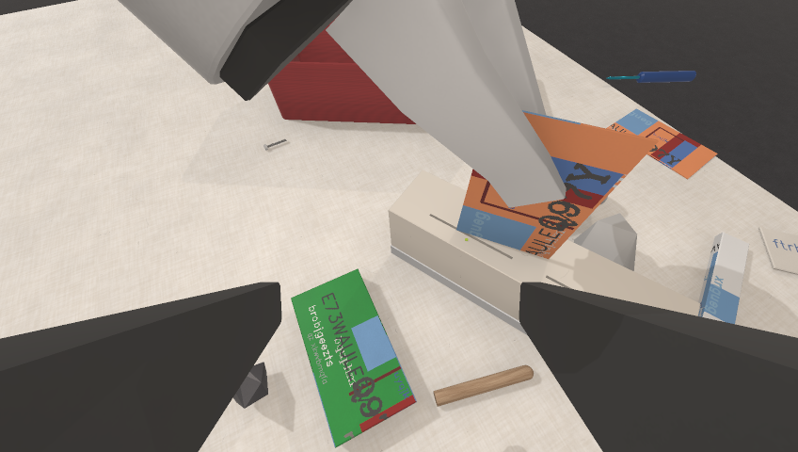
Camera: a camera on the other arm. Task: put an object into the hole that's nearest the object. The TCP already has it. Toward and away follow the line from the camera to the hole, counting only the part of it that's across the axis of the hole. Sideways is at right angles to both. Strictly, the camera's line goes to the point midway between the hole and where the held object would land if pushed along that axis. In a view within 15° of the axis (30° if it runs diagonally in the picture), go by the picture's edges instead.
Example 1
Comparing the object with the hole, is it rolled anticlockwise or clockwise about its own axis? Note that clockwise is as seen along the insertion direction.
anticlockwise

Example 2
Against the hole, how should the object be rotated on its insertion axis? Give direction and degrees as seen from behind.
Clockwise 12.5°

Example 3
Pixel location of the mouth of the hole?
[469, 235]

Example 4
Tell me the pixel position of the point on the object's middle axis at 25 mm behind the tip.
[514, 220]

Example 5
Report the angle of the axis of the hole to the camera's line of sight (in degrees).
32.4

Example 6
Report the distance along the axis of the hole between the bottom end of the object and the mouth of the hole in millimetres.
0 mm

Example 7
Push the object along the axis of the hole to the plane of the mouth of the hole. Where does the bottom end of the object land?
[500, 243]

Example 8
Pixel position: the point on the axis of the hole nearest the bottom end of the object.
[469, 235]
